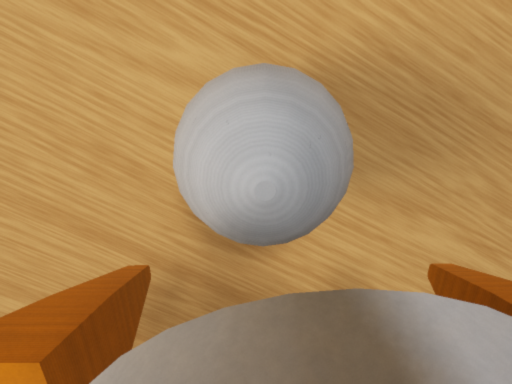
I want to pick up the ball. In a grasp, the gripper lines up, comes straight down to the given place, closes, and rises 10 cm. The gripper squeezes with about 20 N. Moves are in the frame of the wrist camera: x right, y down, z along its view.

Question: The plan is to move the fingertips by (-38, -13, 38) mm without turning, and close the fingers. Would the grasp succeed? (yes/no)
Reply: no

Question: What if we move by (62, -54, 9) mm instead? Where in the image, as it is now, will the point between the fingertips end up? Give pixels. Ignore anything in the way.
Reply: (471, 102)

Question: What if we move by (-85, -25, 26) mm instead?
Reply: (65, 188)
